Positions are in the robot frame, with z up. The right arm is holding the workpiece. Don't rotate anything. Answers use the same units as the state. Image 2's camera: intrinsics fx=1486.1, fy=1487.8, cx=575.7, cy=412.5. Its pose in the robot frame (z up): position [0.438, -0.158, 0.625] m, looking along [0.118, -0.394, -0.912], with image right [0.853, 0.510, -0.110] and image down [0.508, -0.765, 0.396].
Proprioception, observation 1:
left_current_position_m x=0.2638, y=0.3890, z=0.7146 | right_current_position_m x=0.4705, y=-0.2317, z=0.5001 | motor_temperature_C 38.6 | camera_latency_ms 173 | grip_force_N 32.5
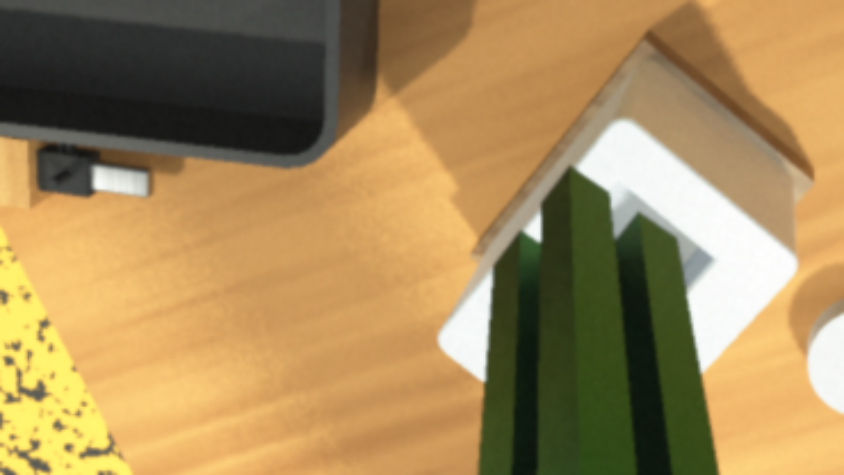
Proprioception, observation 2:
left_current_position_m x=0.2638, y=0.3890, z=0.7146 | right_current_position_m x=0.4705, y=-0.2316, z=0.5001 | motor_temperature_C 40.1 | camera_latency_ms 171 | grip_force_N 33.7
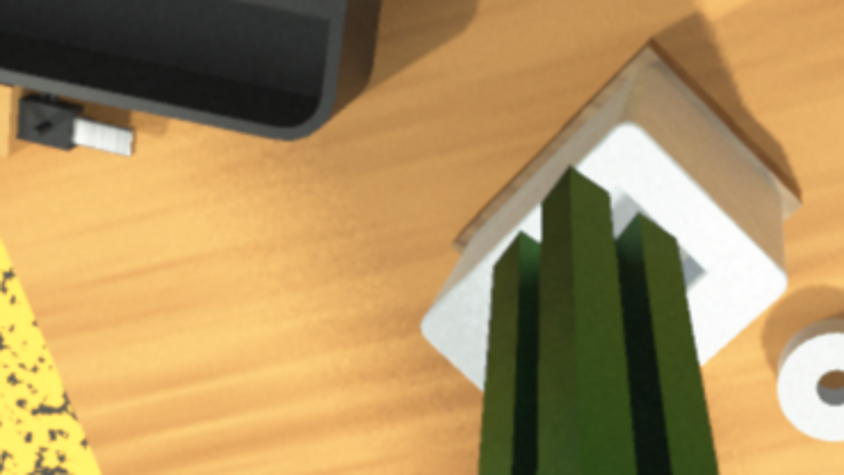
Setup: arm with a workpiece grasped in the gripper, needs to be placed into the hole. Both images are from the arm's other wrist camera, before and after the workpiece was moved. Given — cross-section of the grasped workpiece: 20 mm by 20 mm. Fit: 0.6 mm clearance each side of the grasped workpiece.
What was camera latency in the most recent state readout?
171 ms
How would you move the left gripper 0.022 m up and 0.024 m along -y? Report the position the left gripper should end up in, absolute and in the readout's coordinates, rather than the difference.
x=0.2638, y=0.3650, z=0.7366
